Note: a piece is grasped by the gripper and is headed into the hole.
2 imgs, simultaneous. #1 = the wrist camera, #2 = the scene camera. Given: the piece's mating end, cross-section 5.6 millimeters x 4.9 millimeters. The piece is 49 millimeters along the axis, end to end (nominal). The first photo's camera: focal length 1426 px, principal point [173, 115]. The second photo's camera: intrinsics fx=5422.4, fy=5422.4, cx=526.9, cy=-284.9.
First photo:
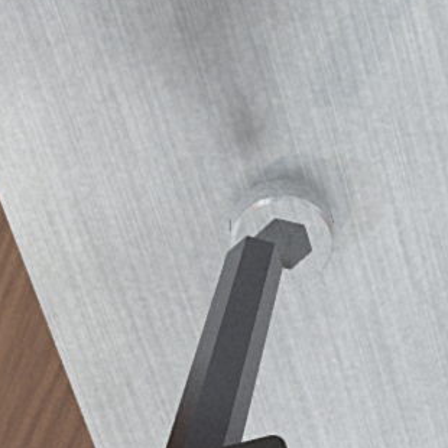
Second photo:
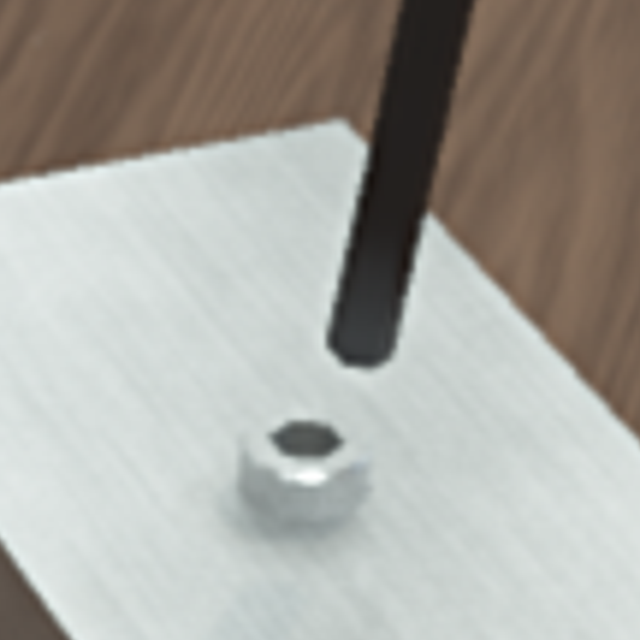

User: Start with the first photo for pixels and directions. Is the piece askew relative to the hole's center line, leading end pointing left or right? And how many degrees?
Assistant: right, 9°

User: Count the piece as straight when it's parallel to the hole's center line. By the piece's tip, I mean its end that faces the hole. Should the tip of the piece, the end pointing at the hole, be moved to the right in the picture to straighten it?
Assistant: No

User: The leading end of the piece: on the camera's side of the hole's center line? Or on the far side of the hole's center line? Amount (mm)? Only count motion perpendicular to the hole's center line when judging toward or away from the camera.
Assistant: camera's side, 4 mm

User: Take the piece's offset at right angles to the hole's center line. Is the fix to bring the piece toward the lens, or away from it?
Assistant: Away from the lens, 4 mm.
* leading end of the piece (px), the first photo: [255, 258]
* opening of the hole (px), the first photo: [283, 244]
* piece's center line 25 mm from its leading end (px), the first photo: [213, 409]
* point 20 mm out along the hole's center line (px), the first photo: [290, 349]
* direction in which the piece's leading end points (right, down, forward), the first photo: [0.19, -0.40, 0.90]
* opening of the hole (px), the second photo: [306, 440]
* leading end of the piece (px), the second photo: [357, 355]
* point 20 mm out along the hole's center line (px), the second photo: [316, 224]
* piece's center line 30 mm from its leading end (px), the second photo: [433, 22]
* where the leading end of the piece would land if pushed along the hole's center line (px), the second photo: [352, 464]
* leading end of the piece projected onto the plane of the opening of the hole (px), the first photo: [253, 210]

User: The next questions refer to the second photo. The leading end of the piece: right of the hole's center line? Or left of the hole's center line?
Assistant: right

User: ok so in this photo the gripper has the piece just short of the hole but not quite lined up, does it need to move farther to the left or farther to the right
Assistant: farther to the left
